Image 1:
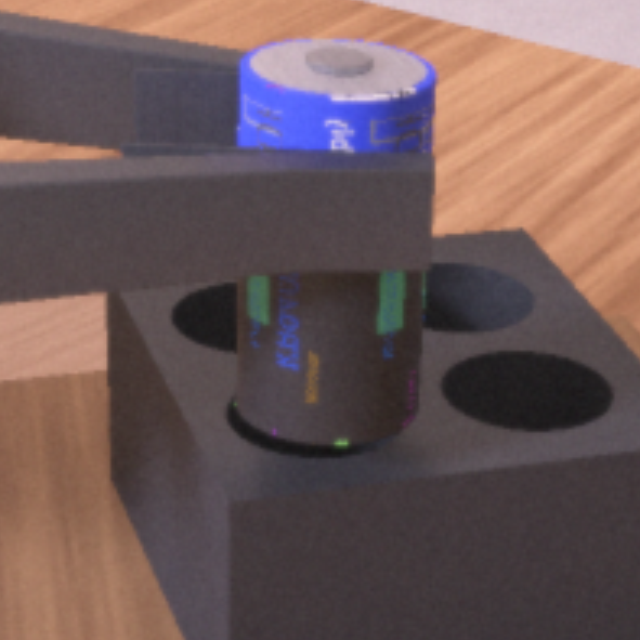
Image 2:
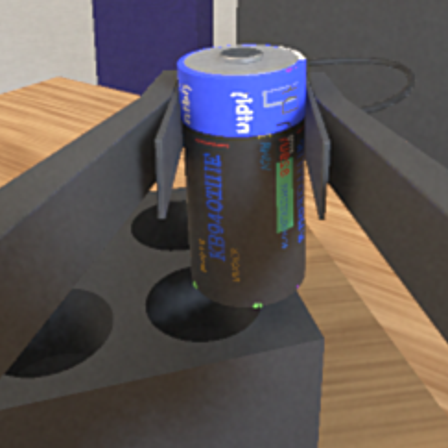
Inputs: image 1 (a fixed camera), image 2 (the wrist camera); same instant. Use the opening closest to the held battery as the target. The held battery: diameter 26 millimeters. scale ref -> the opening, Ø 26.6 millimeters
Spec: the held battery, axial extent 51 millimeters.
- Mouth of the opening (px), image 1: x=316, y=414
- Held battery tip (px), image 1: x=327, y=406
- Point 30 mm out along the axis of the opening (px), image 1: x=320, y=227
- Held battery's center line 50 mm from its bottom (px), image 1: x=338, y=66
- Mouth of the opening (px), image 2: x=204, y=299
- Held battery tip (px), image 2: x=248, y=270
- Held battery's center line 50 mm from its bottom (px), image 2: x=241, y=58
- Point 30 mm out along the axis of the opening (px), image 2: x=202, y=180
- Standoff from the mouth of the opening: 7 mm
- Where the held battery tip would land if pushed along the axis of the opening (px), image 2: x=248, y=295
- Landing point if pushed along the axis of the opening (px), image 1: x=326, y=447
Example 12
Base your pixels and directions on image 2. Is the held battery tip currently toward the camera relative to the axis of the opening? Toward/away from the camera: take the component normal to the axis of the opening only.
No
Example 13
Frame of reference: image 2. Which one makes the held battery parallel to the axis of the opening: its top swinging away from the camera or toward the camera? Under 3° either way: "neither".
neither
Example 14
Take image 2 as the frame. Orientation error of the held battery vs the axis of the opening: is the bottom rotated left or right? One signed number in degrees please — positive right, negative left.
3
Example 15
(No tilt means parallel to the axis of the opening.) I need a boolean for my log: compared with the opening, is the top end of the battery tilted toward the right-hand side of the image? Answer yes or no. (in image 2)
no
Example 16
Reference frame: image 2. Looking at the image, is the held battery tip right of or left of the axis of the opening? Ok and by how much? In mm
Right, 10 mm
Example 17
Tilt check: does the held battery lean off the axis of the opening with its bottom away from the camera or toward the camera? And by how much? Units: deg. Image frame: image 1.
Toward, 3°
